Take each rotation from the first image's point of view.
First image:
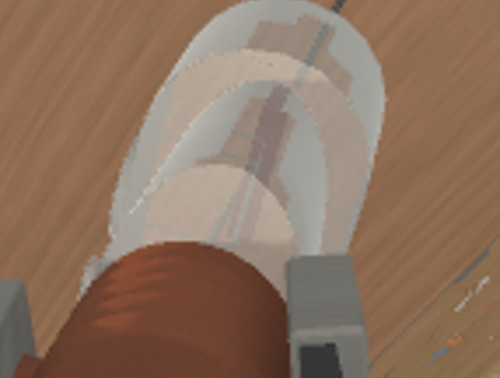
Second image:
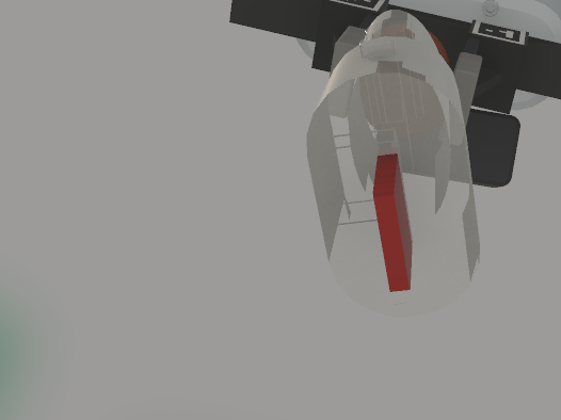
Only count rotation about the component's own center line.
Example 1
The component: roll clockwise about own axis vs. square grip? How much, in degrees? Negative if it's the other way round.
19

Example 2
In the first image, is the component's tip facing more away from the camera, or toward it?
away
